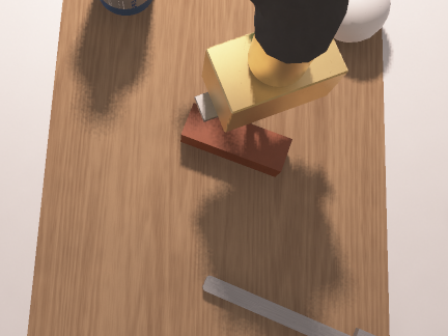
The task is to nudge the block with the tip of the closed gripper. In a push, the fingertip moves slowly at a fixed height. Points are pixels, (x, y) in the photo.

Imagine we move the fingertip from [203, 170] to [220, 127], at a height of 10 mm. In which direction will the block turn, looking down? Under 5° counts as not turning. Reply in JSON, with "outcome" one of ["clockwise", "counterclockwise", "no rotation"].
{"outcome": "clockwise"}

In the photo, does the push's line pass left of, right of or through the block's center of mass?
Left of it

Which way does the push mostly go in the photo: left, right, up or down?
up
